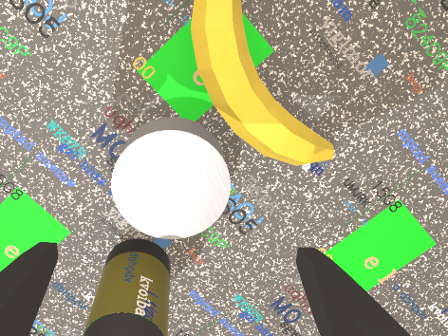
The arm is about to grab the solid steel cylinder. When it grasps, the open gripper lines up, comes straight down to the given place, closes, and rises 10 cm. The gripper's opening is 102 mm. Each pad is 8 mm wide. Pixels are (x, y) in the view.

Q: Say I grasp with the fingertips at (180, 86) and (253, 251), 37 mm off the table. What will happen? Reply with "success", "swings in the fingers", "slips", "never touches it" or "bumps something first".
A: never touches it
